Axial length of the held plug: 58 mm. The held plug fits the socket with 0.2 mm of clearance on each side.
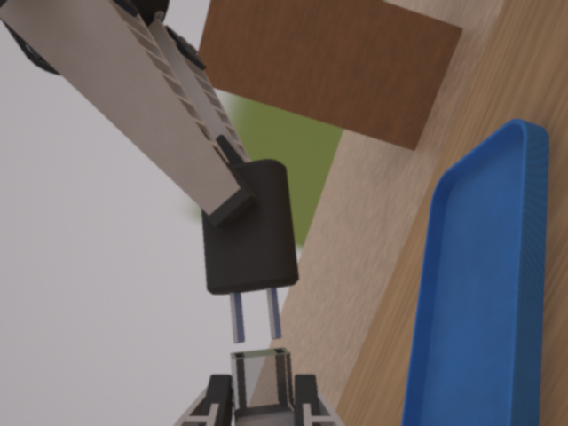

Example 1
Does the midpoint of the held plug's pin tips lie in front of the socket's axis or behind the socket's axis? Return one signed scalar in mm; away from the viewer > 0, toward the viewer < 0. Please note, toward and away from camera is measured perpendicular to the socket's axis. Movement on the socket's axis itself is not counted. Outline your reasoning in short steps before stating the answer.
Tip at (257, 341), socket at (259, 353)
Gap along the axis ≈ 3.4 mm
Pushed straight in, it lands at (258, 352)
Its miss has a component of 1.0 px away from the viewer
Scale that way ≈ 0.67 px/mm
Offset = 1.0 / 0.67 = 1.5 mm
Answer: +1.5
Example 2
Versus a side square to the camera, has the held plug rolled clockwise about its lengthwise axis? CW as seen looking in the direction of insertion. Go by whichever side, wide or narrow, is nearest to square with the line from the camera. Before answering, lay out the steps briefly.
Across its tip, its midline runs from (237, 343) to (278, 338)
Square to the camera, that would run from (235, 343) to (280, 338)
So it's rolled about 20° clockwise
Answer: yes
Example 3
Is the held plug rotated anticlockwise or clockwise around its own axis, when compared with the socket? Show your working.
Across its tip, its midline runs from (237, 343) to (278, 338)
Matched to the socket, that would run from (235, 343) to (279, 338)
So it's rolled about 27° clockwise
Answer: clockwise
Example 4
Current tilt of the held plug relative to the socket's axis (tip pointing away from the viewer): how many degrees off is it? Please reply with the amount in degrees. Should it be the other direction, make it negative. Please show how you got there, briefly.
If it were straight, the held plug would be seen about 80° from end-on
It's seen about 89° from end-on
Its rear end leans 89 - 80 = 9° away from the viewer, so its tip points toward the viewer
Answer: -9
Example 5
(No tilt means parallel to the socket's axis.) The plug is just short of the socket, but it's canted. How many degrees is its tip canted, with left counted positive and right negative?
-2°
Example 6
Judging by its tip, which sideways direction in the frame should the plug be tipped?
Left
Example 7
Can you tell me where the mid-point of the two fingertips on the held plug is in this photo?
(249, 215)
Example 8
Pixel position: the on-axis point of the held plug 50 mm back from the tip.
(244, 191)
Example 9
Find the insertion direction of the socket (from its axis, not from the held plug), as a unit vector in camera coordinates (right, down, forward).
[0.07, 0.99, -0.08]
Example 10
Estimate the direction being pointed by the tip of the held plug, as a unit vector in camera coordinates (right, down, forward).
[0.11, 0.97, -0.24]
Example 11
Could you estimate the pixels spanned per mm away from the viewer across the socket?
0.7
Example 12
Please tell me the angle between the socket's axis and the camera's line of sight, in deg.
78°
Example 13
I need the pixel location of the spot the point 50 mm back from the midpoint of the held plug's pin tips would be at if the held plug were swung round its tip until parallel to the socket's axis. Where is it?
(248, 185)
